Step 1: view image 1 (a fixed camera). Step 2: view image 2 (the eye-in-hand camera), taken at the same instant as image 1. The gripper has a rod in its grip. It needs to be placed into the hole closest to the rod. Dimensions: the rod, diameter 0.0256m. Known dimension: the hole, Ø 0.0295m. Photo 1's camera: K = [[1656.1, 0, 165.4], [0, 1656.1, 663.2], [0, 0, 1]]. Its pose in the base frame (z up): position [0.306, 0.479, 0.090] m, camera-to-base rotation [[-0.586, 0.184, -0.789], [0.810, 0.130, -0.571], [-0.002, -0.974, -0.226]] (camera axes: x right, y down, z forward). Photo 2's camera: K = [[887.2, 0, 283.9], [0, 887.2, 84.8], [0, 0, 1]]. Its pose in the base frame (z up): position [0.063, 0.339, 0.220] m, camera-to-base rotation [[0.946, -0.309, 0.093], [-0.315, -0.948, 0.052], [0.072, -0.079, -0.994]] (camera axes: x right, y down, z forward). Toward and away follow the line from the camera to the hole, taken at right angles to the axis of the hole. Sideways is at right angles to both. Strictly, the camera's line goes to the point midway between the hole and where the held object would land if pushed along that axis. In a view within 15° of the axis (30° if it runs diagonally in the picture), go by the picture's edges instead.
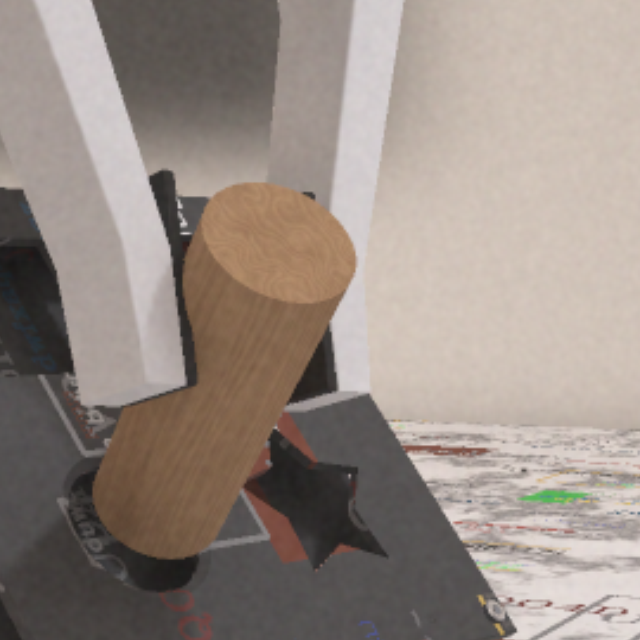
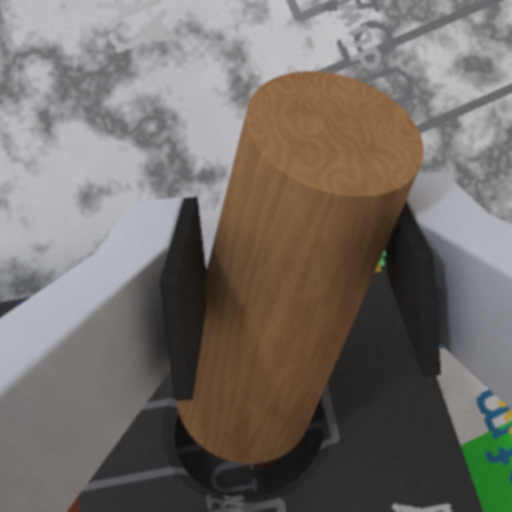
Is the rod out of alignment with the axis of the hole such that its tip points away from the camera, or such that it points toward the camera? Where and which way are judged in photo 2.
Away
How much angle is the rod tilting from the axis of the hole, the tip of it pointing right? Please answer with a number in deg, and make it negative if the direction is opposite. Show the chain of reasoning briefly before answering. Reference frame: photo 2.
Tip at (244, 398)
50 mm back along its center line: (305, 219)
If it were straight, that would be at (212, 207)
The difference has a component of 89.2 px right
At about 6.52 px/mm, that's 89.2 / 6.52 = 13.7 mm
Its back end leans asin(13.7 / 50) = 16° that way, so its tip points left
=> -16
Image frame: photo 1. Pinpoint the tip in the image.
(157, 503)
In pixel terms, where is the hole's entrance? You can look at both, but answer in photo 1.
(138, 524)
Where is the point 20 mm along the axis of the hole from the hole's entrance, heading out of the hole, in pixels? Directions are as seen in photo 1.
(194, 462)
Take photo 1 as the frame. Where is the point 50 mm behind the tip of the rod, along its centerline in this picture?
(241, 323)
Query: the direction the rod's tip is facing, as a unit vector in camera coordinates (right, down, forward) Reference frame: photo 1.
[-0.28, 0.51, 0.81]
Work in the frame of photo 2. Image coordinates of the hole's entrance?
(248, 419)
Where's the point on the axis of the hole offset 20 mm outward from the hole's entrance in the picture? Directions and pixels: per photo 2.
(237, 355)
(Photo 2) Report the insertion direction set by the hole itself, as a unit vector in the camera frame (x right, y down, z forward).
[0.07, 0.80, 0.60]
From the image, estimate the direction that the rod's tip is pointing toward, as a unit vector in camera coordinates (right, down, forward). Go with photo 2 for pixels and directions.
[-0.21, 0.76, 0.61]
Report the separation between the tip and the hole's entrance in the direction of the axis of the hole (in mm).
7.1 mm
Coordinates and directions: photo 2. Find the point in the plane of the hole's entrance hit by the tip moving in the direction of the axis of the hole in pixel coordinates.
(248, 419)
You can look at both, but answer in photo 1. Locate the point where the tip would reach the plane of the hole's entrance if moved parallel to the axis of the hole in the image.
(138, 524)
